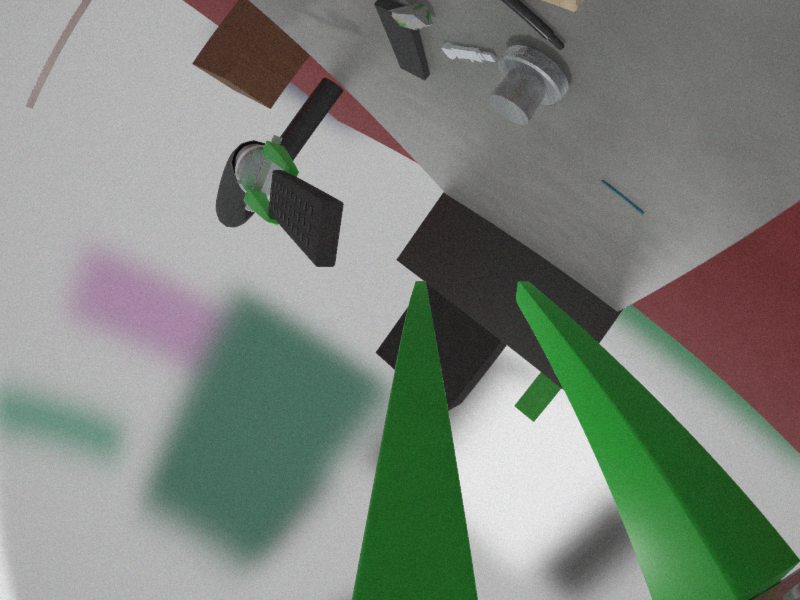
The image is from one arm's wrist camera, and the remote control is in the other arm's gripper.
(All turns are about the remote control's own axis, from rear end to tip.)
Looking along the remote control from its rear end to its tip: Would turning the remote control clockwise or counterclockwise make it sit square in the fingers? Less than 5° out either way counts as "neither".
counterclockwise
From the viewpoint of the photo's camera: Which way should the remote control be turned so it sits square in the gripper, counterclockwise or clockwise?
clockwise
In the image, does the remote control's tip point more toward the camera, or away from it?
toward
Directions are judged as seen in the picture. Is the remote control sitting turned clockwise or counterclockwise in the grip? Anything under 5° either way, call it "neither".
counterclockwise
